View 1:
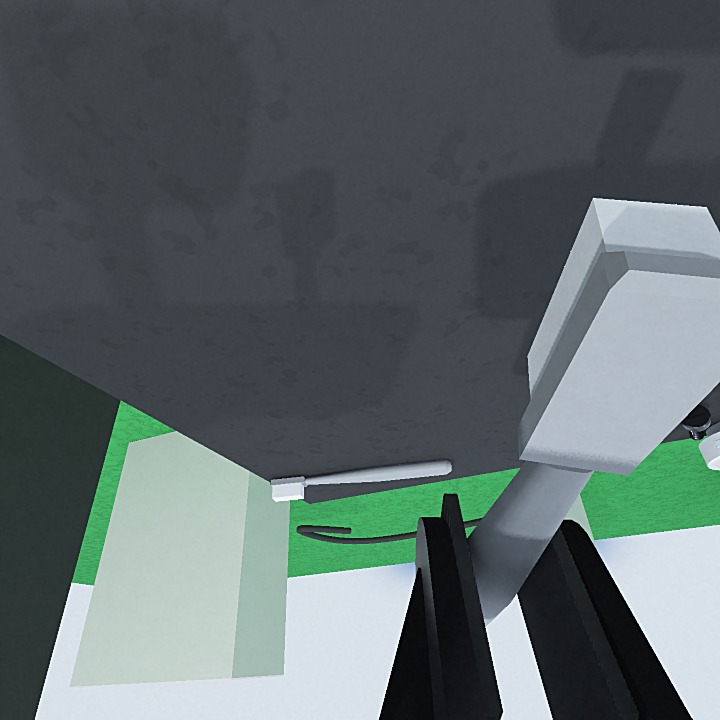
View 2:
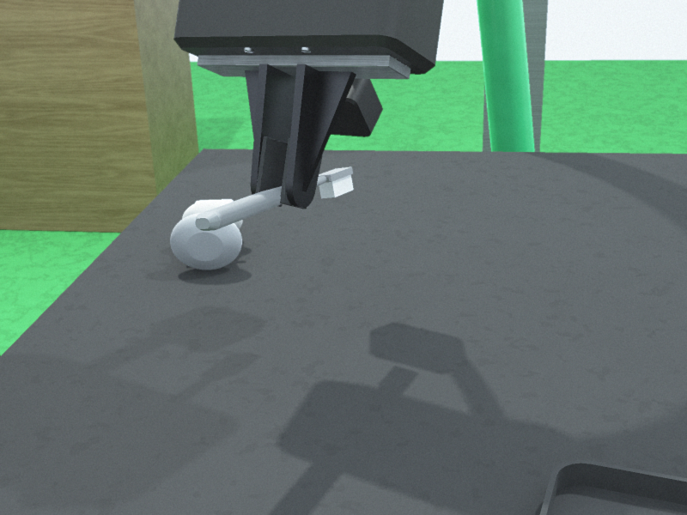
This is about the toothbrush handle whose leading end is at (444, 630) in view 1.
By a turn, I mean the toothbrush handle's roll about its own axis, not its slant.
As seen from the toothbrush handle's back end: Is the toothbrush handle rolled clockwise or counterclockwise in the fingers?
clockwise
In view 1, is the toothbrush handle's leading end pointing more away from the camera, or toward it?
away
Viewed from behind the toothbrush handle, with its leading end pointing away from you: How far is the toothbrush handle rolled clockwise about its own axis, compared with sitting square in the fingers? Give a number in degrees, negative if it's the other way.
9
